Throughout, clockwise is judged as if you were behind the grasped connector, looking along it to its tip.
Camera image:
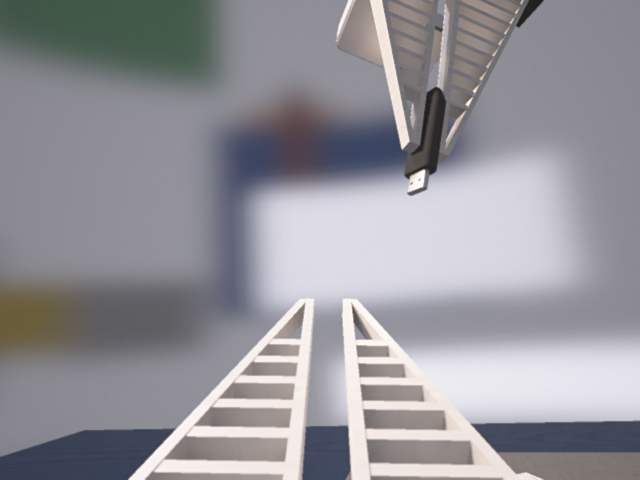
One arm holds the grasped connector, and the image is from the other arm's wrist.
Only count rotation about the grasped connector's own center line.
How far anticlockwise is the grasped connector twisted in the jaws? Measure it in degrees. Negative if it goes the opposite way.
16.5
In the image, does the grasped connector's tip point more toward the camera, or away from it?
Toward
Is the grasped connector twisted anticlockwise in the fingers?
Yes
